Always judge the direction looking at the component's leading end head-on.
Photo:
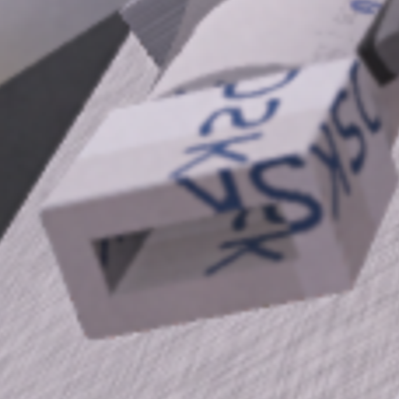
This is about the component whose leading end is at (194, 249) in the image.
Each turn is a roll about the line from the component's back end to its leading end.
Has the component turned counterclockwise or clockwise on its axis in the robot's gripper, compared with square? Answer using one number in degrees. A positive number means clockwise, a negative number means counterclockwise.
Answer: +18
